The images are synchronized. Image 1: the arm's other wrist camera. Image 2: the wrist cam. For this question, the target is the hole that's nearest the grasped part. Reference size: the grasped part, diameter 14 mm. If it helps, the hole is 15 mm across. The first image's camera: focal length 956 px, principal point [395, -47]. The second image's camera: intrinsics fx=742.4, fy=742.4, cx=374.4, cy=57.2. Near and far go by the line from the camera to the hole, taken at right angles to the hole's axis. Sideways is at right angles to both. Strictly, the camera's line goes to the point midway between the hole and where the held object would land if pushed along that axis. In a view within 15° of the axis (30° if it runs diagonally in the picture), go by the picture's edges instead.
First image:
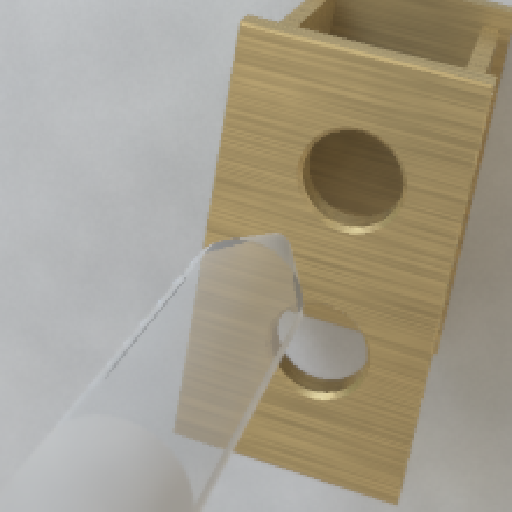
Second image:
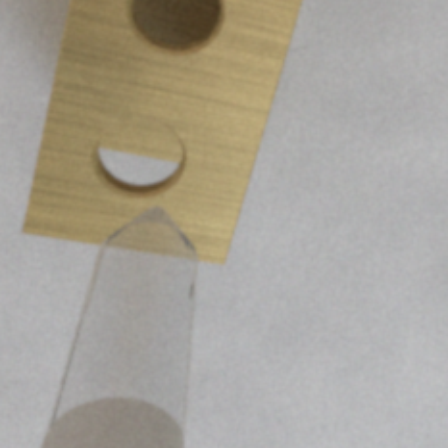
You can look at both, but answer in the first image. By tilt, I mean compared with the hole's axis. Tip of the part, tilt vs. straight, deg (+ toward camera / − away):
-2°

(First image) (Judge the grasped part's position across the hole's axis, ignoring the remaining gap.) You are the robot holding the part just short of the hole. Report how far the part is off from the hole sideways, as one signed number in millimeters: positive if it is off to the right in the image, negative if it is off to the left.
-3.9 mm

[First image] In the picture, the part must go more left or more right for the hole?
More right

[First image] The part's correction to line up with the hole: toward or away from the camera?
Toward
